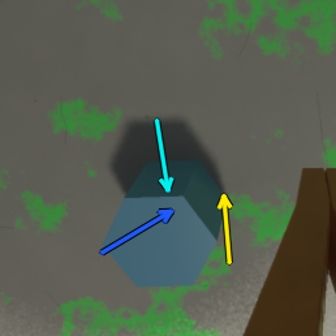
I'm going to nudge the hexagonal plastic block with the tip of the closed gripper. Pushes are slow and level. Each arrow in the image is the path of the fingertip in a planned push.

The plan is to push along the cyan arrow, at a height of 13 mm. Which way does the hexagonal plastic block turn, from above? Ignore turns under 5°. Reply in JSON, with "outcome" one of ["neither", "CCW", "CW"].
{"outcome": "neither"}
